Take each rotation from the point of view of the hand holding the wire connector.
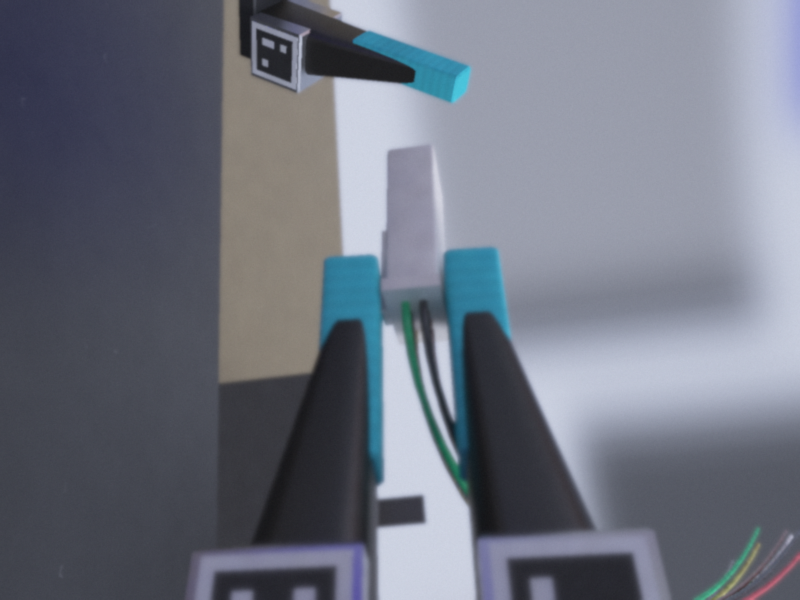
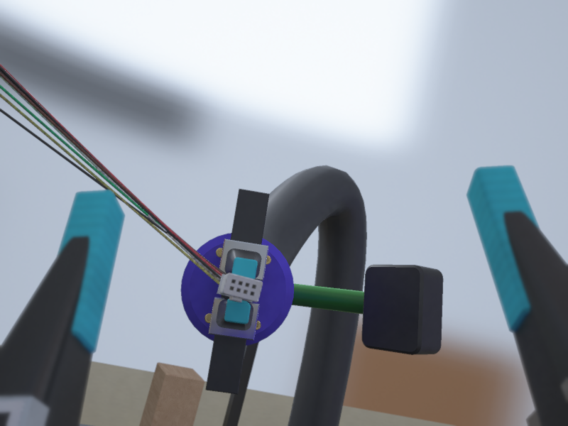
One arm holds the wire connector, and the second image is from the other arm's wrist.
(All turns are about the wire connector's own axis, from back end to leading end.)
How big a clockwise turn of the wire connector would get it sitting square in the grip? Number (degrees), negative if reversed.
6
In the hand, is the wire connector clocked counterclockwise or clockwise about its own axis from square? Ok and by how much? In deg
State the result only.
Counterclockwise, 6 deg
